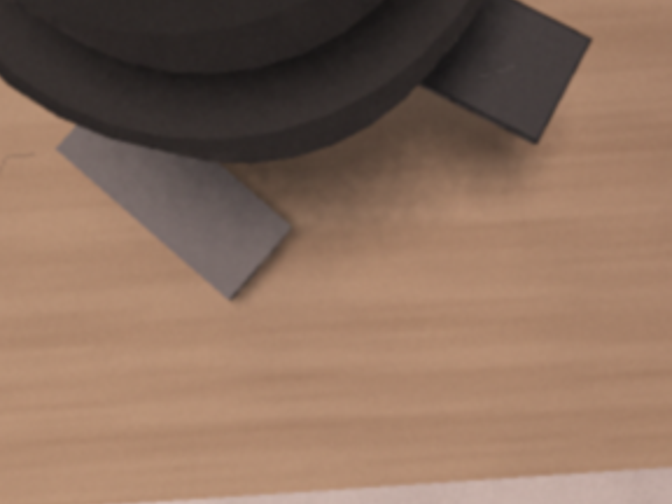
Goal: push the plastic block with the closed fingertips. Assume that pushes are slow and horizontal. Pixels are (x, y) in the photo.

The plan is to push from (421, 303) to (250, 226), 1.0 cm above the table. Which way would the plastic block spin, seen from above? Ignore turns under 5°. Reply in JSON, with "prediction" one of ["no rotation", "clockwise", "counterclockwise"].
{"prediction": "no rotation"}
